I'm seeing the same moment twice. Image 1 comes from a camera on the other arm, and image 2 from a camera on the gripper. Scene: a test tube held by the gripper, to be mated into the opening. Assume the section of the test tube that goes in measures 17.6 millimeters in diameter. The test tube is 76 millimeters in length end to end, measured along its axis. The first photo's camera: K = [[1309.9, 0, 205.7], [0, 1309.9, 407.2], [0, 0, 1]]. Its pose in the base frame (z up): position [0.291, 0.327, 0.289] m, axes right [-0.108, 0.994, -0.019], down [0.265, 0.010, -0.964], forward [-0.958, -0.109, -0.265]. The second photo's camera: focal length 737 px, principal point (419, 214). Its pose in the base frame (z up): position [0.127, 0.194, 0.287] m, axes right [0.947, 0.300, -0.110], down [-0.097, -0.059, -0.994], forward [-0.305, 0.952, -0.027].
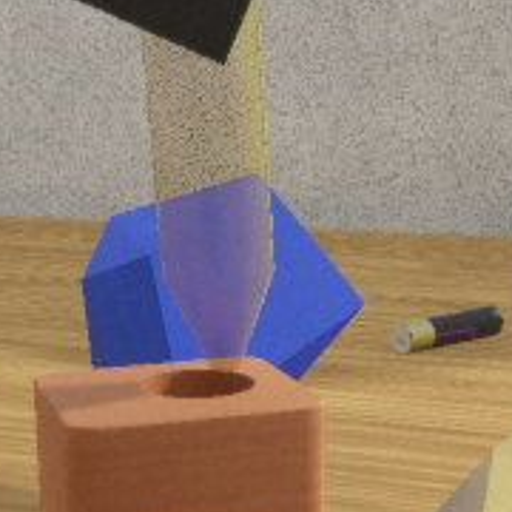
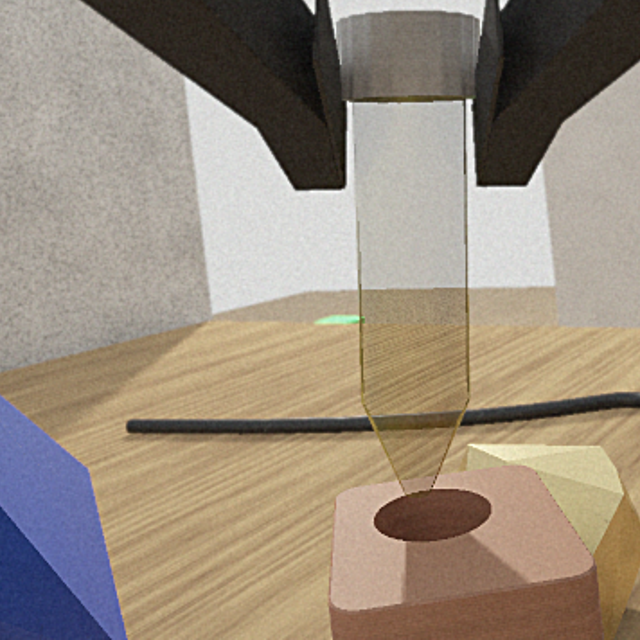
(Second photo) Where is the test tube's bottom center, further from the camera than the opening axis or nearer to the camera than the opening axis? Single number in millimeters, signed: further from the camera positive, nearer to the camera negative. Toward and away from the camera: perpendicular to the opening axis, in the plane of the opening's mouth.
5.2

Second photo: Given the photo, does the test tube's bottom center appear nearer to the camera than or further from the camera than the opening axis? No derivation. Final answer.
Further

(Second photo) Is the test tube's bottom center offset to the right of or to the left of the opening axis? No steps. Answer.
Left

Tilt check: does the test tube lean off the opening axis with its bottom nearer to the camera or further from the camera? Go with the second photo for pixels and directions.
Further

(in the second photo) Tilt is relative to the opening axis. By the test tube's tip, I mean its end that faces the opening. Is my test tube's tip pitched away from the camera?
Yes.

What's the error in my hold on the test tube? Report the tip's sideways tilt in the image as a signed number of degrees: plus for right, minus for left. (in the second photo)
-5°

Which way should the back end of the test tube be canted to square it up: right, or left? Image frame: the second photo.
It should be canted left.

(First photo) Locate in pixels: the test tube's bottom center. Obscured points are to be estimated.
(225, 368)

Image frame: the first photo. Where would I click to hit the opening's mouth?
(197, 383)

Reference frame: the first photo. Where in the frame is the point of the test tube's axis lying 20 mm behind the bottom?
(216, 248)

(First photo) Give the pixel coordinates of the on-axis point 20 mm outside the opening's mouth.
(194, 259)

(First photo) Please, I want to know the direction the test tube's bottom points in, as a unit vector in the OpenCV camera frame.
[0.08, 0.93, 0.36]

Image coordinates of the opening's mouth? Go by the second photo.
(432, 513)

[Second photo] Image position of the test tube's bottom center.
(417, 491)

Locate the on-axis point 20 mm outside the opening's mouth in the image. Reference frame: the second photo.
(418, 387)

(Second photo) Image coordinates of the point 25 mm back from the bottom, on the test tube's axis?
(414, 343)

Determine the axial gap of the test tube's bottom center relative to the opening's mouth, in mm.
1.6 mm

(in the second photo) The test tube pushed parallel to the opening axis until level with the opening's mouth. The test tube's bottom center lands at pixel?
(418, 501)

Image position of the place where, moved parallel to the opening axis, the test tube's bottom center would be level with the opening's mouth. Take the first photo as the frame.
(225, 377)
